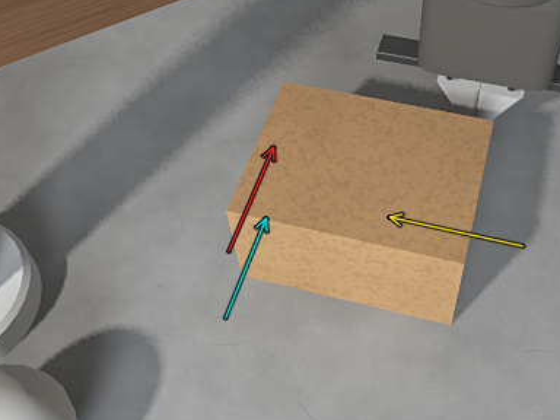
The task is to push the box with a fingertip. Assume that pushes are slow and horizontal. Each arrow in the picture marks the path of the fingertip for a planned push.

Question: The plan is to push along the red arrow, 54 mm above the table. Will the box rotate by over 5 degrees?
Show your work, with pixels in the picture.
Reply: The push goes from [228, 251] to [273, 147].
In the picture, it goes mostly up.
The center of mass is at [365, 199]. Projected to the push's height, it's at [365, 173].
The push's line passes left of the center of mass.
Pushing up, left of the center of mass, turns it clockwise.
Answer: Yes
